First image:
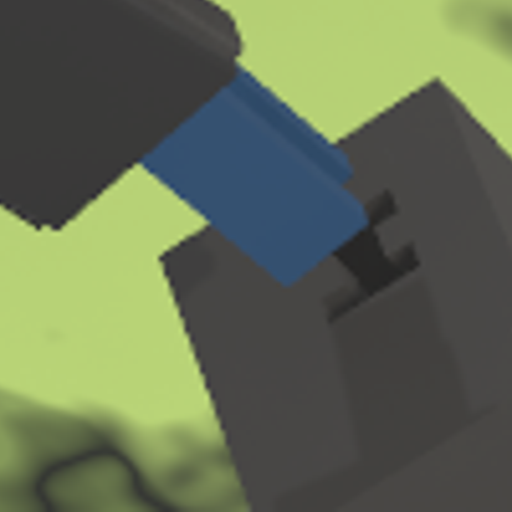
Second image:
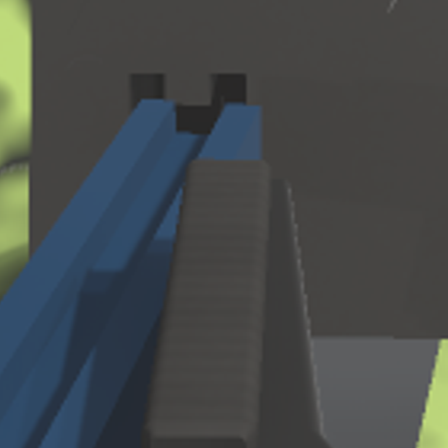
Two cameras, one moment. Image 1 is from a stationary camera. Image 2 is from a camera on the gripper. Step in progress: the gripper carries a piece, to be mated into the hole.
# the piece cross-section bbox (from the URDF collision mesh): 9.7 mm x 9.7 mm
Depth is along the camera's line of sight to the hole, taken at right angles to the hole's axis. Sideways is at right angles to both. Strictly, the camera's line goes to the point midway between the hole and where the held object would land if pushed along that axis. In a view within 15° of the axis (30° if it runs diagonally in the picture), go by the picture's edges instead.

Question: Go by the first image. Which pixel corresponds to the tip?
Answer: [320, 224]

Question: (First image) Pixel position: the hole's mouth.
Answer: [358, 255]

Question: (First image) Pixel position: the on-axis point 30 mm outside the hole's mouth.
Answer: [189, 79]

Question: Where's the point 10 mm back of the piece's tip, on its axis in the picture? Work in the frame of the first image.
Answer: [248, 163]

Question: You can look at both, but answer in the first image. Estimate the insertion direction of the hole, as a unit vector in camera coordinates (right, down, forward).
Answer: [0.55, 0.62, 0.56]

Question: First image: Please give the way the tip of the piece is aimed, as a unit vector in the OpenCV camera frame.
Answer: [0.67, 0.62, 0.41]

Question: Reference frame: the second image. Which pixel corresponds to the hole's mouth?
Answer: [187, 131]

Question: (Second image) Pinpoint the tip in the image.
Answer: [202, 156]

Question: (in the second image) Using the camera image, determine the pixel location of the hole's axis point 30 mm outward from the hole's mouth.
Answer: [153, 244]

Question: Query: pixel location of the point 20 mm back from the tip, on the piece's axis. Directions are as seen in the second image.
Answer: [141, 269]

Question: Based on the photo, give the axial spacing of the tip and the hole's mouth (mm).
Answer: 8

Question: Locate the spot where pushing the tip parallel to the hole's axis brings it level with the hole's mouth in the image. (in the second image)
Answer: [208, 131]

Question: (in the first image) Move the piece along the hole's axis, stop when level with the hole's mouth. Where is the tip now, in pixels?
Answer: [364, 270]

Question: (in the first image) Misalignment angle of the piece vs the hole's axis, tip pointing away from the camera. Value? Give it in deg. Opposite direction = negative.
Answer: -10

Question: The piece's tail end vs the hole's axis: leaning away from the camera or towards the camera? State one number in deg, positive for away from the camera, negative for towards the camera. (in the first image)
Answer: 10

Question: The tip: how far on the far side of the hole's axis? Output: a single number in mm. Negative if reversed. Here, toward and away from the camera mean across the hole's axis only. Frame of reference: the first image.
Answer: -2

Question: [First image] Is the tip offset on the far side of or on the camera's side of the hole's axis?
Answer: Camera's side

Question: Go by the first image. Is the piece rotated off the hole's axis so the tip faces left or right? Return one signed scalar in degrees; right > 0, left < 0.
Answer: 5

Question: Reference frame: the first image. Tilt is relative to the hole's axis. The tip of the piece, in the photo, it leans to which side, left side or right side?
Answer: right

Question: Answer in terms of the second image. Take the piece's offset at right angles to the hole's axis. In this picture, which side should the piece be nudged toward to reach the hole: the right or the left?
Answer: It should be nudged toward the left.
